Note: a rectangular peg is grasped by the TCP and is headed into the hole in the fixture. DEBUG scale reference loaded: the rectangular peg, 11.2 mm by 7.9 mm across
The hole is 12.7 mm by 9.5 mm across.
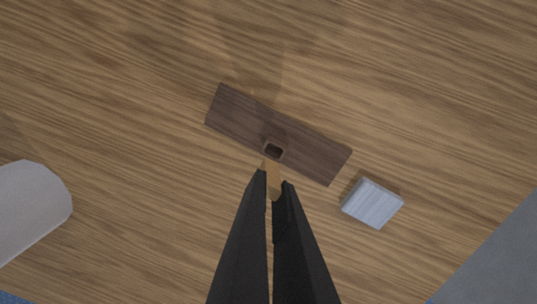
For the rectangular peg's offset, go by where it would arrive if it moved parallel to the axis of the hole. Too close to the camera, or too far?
Too far.

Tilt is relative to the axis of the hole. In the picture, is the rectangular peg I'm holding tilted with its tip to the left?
Yes
